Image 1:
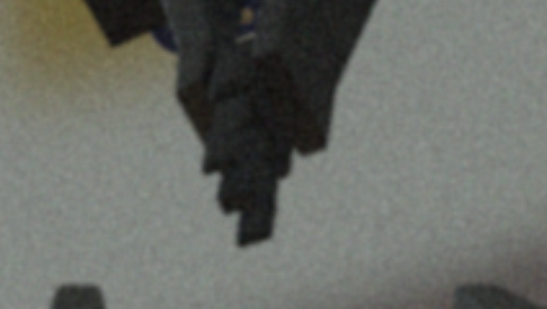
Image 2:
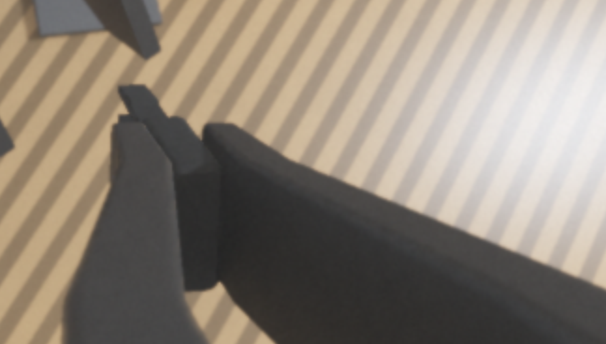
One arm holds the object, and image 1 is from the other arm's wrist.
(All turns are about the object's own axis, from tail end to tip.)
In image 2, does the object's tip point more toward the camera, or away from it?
Away
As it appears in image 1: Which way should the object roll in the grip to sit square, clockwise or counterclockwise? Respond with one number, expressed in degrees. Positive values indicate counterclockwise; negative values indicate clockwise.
2
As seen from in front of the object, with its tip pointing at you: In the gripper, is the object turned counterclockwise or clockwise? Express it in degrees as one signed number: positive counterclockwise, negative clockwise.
-2
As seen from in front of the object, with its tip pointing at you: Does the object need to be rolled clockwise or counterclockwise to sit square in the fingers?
Counterclockwise
